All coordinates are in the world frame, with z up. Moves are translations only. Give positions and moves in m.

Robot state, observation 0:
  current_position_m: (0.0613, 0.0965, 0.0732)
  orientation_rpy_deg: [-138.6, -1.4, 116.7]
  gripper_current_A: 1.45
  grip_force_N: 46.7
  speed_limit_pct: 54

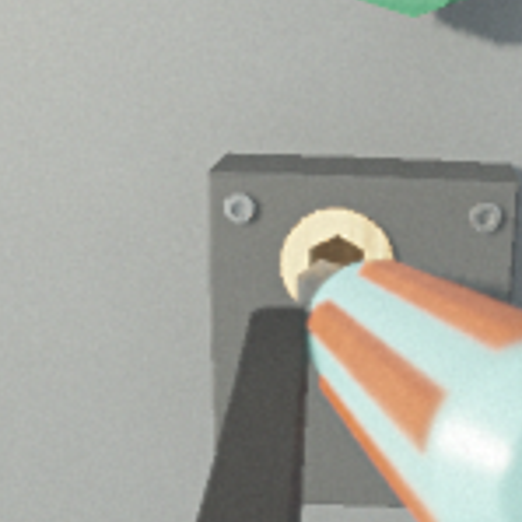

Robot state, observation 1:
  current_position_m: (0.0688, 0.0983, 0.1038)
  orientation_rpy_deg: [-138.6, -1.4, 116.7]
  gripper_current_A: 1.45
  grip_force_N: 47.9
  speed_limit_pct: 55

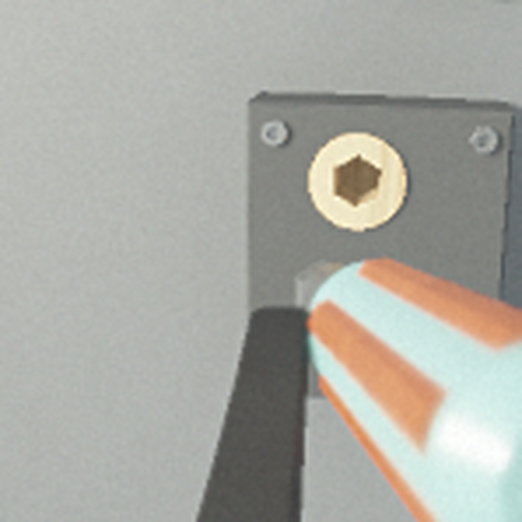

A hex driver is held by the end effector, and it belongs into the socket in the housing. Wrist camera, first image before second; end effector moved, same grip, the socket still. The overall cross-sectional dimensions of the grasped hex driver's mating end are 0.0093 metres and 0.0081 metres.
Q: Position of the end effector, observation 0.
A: (0.0613, 0.0965, 0.0732)
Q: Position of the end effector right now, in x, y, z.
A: (0.0688, 0.0983, 0.1038)
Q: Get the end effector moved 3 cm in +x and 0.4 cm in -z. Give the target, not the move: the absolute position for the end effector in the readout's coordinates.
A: (0.0988, 0.0983, 0.0998)
